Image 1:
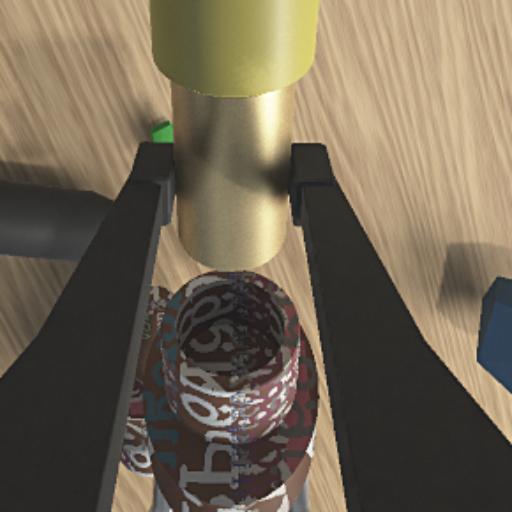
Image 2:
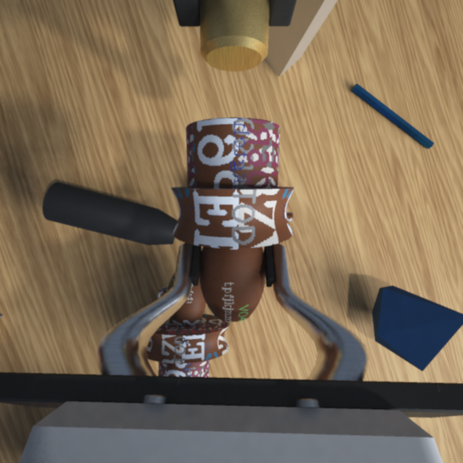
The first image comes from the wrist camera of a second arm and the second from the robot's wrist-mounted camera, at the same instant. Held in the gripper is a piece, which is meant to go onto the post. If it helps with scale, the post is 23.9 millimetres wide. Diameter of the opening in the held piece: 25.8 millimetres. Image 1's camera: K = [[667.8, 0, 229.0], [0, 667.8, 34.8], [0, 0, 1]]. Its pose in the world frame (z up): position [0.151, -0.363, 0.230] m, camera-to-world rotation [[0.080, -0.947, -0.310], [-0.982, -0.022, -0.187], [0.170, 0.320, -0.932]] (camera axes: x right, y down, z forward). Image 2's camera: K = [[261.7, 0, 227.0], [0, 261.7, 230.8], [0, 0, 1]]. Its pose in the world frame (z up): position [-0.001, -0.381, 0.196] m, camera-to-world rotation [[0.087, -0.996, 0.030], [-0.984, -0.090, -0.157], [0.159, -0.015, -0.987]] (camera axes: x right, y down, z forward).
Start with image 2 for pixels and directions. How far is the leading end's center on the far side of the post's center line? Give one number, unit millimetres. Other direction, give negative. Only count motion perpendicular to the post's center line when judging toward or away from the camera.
-5.4
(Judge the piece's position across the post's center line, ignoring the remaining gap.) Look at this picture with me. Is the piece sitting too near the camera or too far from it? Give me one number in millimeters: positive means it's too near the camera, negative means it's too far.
+5.4 mm
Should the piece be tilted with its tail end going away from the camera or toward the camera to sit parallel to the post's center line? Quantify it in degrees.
0 degrees
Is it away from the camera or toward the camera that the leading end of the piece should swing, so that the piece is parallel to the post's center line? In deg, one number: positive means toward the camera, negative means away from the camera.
0
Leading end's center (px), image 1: x=230, y=324
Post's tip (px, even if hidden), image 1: x=231, y=234
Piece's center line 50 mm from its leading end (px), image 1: x=231, y=442
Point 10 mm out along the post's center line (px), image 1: x=231, y=264
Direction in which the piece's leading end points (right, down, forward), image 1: [0.00, -0.86, -0.51]
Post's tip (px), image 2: x=233, y=60
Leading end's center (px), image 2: x=232, y=128
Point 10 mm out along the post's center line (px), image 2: x=233, y=90
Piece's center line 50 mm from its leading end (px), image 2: x=232, y=263
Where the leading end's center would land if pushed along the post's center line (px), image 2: x=233, y=52
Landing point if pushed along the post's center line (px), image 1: x=231, y=253
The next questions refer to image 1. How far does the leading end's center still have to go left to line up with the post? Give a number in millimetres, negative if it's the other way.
-0.1
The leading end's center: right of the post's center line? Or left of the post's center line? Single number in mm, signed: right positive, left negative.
-0.1
